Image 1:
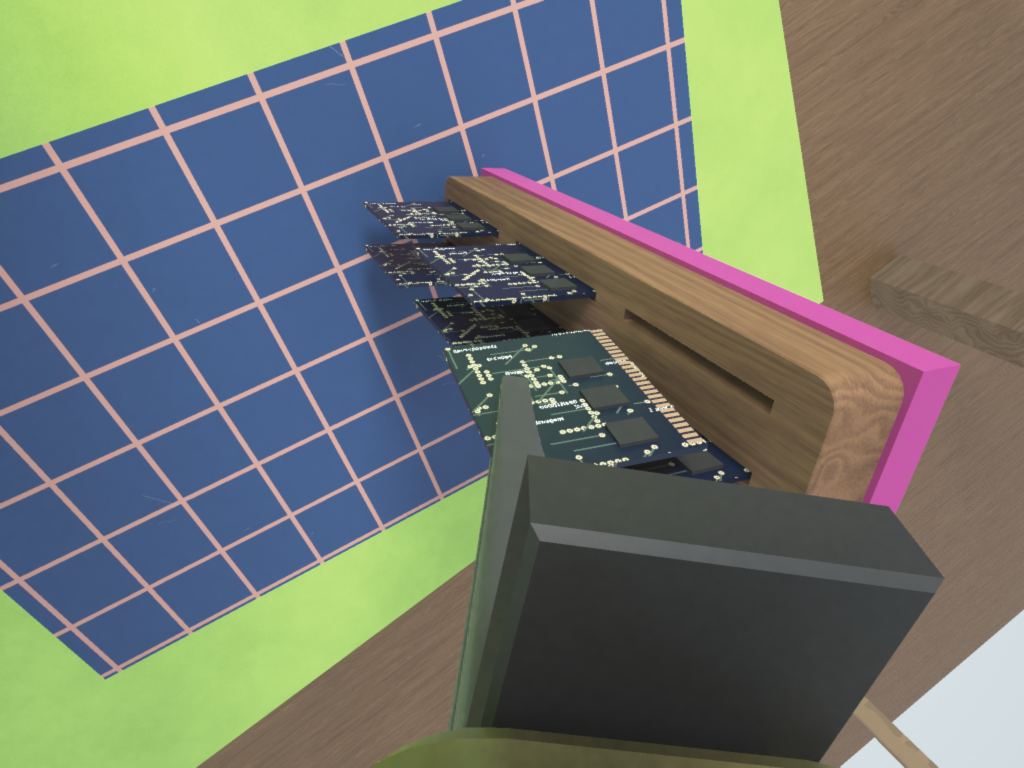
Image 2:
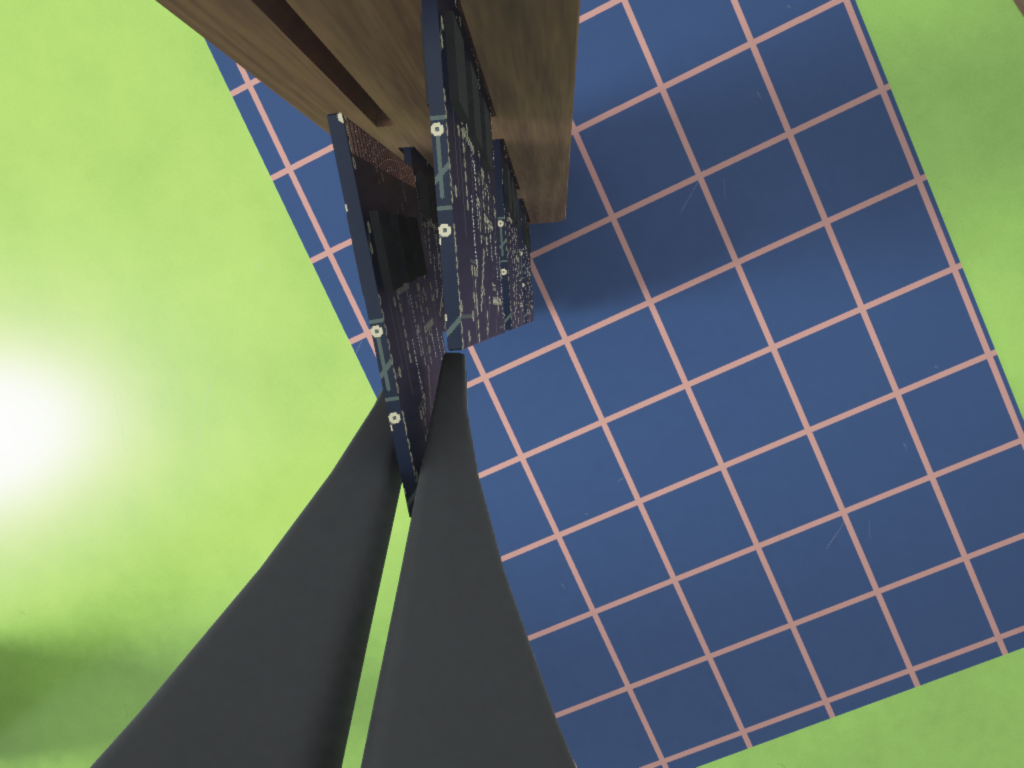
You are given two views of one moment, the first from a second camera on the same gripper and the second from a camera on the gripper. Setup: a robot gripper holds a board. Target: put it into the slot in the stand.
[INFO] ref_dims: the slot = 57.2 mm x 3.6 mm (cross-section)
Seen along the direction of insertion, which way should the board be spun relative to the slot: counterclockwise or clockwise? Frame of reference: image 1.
It should be spun counterclockwise.
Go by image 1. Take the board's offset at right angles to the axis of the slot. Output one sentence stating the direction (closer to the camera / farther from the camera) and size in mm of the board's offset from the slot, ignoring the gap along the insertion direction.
The board is 3.0 mm farther from the camera.
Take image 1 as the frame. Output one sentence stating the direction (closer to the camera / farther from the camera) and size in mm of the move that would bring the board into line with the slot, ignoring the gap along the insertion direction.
Move it 3.0 mm closer to the camera.
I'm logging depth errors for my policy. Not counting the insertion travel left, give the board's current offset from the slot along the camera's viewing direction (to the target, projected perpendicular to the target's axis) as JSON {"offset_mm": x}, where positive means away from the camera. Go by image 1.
{"offset_mm": 3.0}
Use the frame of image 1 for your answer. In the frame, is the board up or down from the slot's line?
It's down from the line in the frame.
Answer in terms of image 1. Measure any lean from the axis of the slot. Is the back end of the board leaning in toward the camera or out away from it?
away
